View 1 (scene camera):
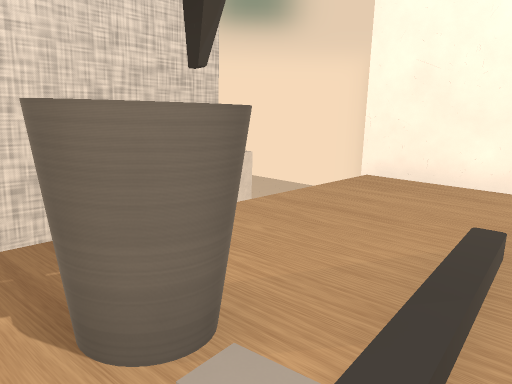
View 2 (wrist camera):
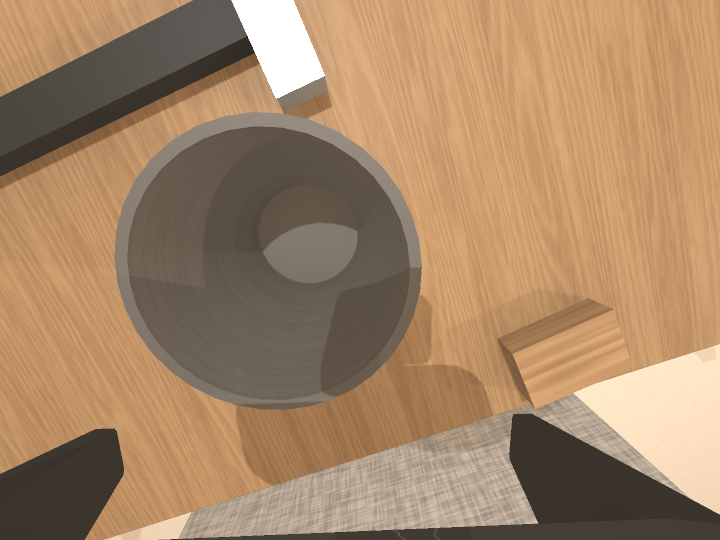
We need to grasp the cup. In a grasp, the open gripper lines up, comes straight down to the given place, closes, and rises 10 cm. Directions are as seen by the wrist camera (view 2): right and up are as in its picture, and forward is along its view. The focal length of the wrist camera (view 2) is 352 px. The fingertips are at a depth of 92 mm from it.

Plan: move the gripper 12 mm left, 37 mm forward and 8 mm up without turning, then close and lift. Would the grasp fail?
Yes

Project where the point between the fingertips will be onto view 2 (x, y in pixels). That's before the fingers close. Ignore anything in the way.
(298, 371)

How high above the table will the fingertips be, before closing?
80 mm
